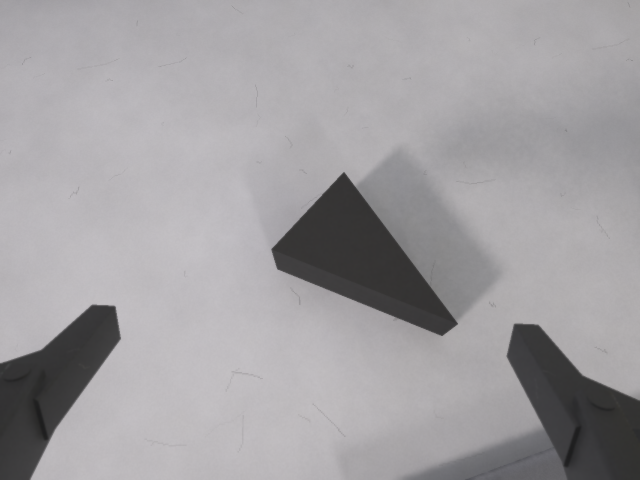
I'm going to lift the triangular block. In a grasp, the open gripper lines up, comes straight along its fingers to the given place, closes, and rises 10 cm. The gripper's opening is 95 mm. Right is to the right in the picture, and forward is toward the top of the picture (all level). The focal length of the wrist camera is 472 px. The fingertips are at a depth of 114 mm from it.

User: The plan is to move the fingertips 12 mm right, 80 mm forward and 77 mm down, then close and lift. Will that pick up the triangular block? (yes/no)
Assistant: no

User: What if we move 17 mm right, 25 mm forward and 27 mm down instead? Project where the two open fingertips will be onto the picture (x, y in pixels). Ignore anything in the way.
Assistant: (219, 261) and (520, 273)

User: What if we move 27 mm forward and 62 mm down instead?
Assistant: (194, 285) and (439, 296)

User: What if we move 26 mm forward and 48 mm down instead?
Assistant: (183, 279) and (449, 290)

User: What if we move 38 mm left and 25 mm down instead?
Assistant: (22, 340) and (346, 355)
